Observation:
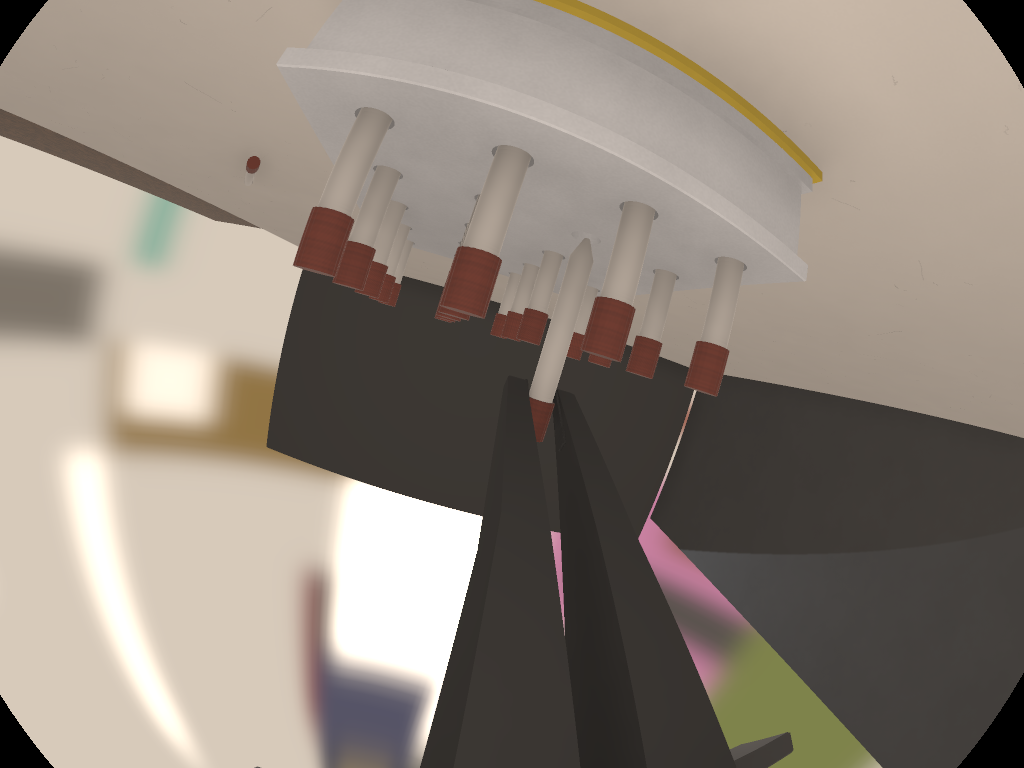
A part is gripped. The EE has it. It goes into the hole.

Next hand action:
It's lined up and straight, so guide it straight in.

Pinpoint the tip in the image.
[587, 239]

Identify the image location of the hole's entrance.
[586, 237]

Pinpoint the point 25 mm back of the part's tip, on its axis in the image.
[567, 308]

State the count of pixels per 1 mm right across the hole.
3.0

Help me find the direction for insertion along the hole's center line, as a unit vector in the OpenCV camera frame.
[0.29, -0.95, -0.09]

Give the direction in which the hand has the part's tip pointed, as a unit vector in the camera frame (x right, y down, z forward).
[0.29, -0.95, -0.09]

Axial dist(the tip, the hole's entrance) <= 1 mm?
yes

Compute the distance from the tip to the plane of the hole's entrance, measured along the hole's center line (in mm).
0.1

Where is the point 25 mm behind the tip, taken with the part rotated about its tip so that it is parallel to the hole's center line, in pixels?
[567, 308]
